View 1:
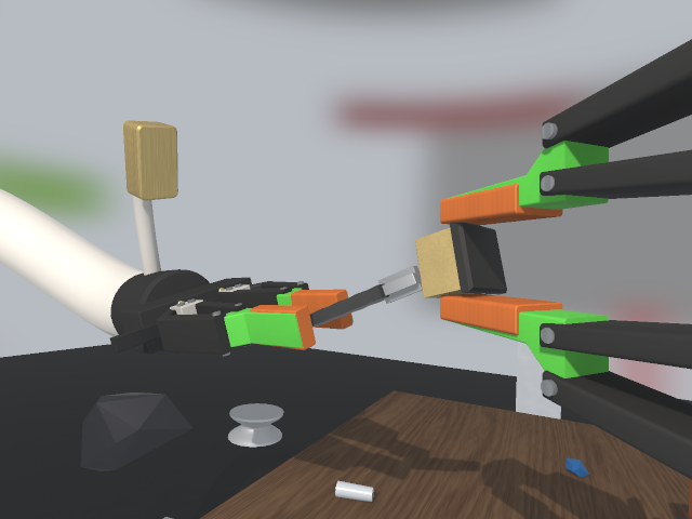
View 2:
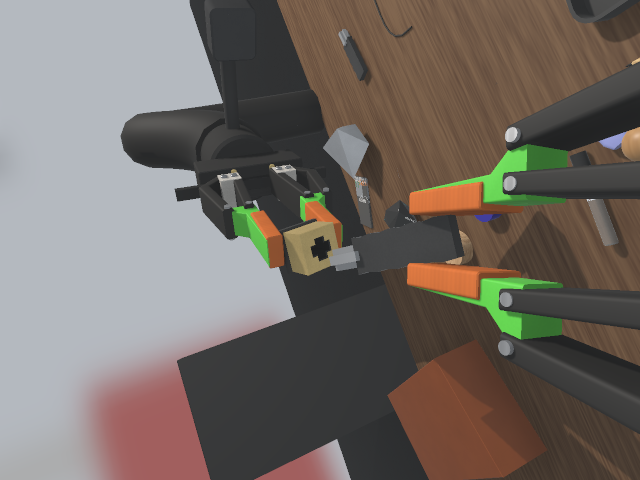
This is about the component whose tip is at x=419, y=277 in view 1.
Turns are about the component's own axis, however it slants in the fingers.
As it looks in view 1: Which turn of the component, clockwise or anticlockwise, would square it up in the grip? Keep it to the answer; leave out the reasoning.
anticlockwise

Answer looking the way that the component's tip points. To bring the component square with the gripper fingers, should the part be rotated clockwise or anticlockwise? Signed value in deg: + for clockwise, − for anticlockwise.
7

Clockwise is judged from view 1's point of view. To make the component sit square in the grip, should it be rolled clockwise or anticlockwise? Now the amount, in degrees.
7 degrees anticlockwise

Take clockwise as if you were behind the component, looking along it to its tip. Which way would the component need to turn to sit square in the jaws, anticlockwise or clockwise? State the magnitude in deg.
7 degrees clockwise
